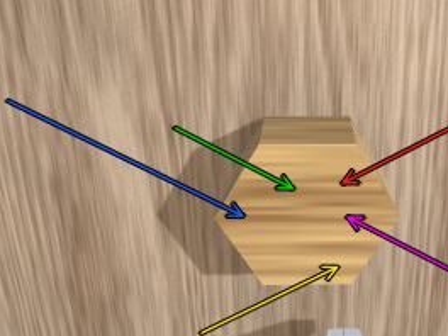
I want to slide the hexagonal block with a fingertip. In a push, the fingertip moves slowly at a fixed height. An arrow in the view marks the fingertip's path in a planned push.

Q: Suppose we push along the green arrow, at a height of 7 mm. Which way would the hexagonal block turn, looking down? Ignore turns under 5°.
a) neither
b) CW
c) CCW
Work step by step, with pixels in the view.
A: The push goes from (174, 127) to (292, 188).
In the view, it goes mostly right.
The center of mass is at (307, 198).
The push's line passes through the center of mass.
Pushing right, through the center of mass, slides it with almost no turn.
Answer: a
